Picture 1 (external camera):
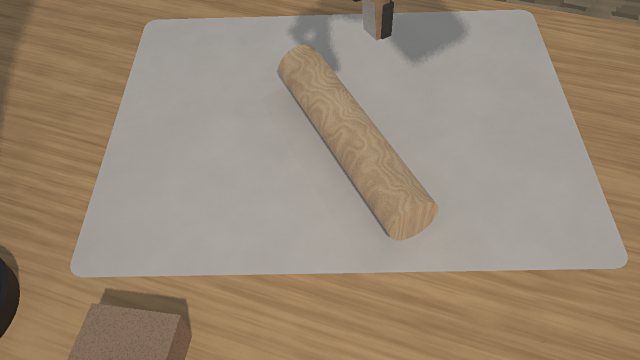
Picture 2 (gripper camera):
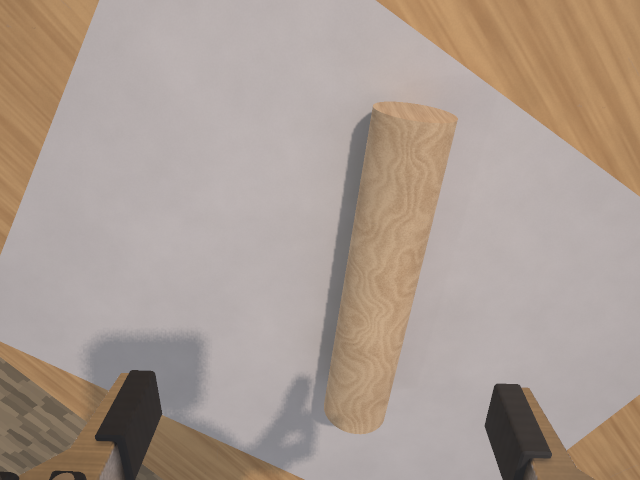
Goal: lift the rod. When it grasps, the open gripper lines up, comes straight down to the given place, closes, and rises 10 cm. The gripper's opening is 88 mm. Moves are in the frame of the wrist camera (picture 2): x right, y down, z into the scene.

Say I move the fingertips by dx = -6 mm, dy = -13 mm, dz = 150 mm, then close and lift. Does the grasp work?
No.

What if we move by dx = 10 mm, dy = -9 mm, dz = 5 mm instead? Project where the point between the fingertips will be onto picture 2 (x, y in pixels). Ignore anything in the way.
[359, 362]

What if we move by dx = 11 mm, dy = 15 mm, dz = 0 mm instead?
[366, 454]

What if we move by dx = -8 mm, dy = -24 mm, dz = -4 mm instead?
[293, 309]

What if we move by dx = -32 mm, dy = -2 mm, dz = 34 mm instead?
[227, 359]

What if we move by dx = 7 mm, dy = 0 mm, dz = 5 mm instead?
[347, 392]

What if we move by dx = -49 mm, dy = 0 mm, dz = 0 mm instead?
[138, 398]
